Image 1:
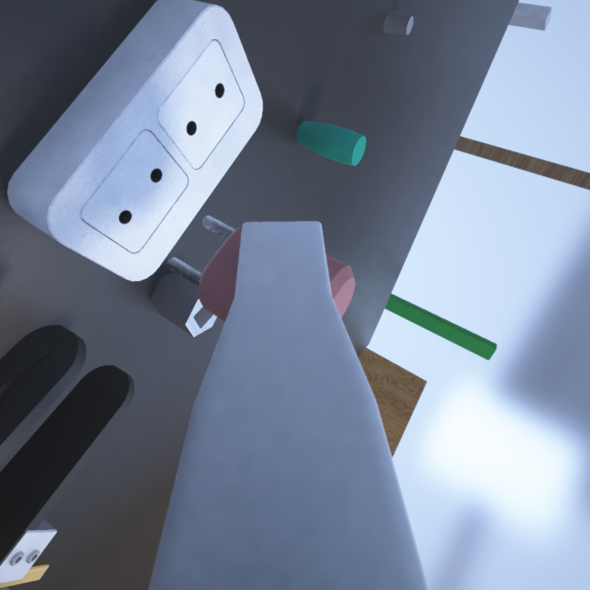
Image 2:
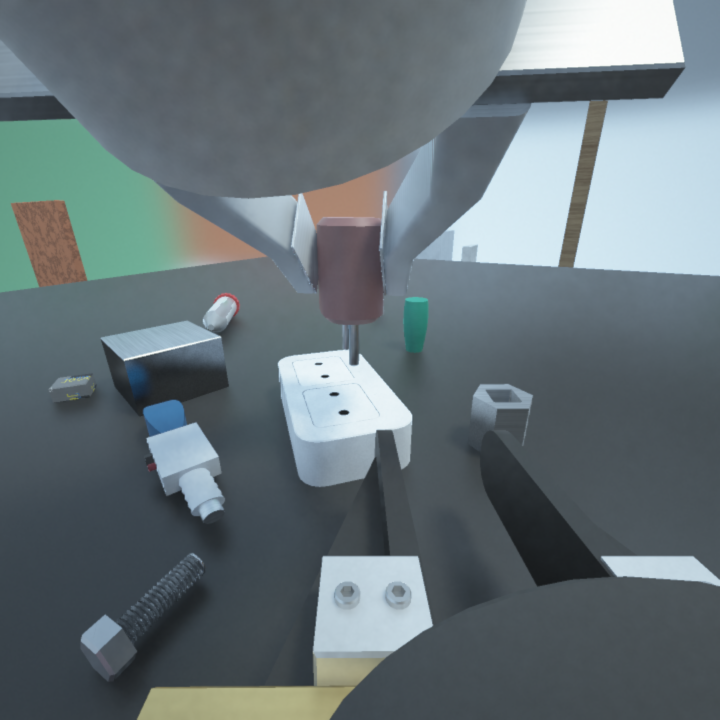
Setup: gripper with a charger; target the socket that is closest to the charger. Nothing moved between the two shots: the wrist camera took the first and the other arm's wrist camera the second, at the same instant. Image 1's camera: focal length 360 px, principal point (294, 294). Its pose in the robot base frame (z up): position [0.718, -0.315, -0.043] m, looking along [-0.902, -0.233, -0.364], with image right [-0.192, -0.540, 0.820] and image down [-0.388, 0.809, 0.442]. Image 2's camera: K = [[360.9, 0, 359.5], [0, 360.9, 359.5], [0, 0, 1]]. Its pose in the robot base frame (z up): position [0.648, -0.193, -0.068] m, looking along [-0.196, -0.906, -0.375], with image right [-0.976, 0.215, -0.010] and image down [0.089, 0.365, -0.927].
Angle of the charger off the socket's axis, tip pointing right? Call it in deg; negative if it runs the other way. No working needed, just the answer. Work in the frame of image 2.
-1.0
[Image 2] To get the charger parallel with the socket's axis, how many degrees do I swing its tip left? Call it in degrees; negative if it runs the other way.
-1.0
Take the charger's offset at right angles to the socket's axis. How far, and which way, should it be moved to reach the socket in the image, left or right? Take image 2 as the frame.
5.9 mm left
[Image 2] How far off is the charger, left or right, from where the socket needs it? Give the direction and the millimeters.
5.9 mm right
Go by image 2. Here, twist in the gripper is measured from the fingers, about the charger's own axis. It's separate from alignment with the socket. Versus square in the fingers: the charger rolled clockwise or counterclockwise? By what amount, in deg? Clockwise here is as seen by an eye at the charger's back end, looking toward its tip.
counterclockwise, 18.4°
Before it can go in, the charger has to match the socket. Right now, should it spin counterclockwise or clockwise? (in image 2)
counterclockwise
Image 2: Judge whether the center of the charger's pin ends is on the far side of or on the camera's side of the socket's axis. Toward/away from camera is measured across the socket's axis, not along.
camera's side
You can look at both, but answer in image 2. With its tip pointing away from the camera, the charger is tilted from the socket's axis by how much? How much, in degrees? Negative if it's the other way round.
0.2
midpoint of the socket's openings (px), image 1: (141, 196)
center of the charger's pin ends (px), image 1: (189, 241)
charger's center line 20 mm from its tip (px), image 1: (233, 265)
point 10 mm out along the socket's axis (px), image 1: (159, 205)
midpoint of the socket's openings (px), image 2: (338, 402)
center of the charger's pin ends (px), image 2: (350, 356)
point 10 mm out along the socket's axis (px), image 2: (338, 384)
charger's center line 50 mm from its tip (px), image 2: (350, 237)
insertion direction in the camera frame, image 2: [0.01, 0.93, 0.38]
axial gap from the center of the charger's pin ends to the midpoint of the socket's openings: 25.3 mm
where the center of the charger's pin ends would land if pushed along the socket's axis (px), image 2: (351, 406)
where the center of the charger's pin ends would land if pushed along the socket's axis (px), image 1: (140, 214)
